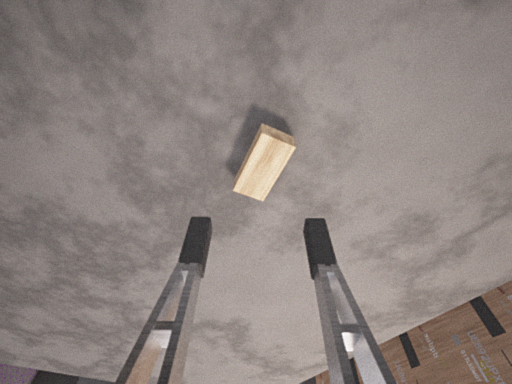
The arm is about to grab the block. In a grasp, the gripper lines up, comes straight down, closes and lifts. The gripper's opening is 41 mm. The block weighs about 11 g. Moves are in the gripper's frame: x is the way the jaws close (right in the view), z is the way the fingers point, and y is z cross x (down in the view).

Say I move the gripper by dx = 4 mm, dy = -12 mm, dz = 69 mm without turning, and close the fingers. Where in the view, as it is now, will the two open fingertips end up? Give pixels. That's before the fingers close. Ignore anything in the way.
[232, 131] and [297, 131]

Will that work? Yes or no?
No

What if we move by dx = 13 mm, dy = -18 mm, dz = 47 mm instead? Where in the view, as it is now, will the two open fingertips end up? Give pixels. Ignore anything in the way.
[245, 139] and [321, 140]

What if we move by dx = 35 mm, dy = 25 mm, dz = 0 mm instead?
[287, 260] and [368, 261]

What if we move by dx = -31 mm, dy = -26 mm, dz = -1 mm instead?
[123, 177] and [230, 178]

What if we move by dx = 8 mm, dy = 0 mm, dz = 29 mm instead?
[235, 184] and [311, 185]

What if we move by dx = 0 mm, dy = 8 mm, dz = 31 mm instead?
[221, 194] and [294, 195]

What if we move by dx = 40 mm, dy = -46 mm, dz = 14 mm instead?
[309, 114] and [418, 115]

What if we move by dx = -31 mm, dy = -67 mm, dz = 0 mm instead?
[82, 59] and [224, 60]

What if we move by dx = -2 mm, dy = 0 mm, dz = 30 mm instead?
[217, 183] and [293, 184]
